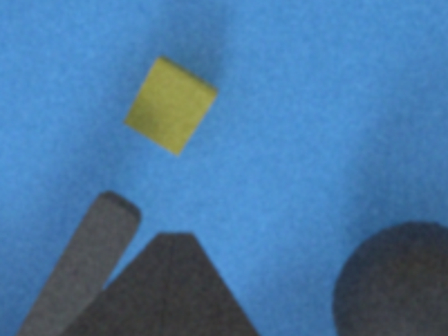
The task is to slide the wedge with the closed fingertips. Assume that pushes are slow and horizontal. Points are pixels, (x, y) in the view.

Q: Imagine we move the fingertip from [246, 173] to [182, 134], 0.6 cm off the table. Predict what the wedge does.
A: It slides, and turns clockwise by about 15° (seen from above).
